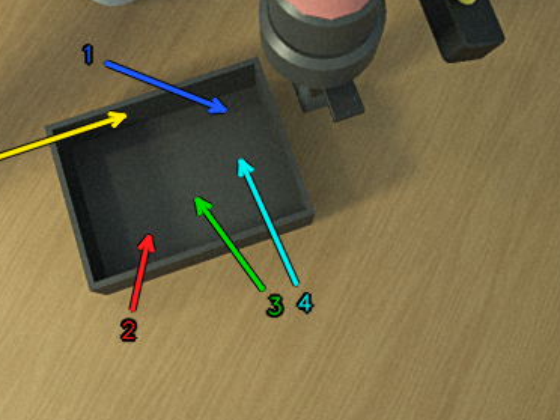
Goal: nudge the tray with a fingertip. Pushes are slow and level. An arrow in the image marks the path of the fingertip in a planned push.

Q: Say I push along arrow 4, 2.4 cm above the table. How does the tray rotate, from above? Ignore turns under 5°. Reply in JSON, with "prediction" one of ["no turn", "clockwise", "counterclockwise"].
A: {"prediction": "counterclockwise"}
